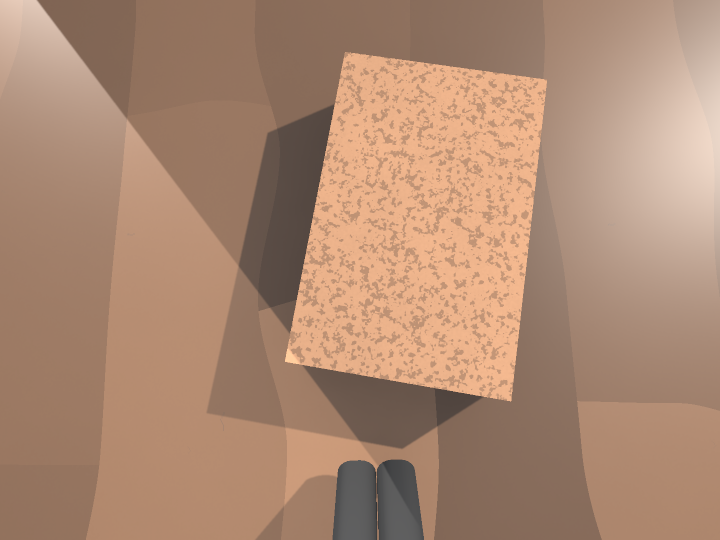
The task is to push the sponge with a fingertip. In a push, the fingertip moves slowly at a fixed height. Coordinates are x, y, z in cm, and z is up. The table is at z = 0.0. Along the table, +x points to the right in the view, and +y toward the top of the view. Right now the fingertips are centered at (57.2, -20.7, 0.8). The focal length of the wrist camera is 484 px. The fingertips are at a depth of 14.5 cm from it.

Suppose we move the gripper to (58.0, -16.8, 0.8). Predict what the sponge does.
It slides along with almost no turn.

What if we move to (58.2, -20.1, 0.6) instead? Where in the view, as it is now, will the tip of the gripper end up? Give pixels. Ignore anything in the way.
(408, 447)
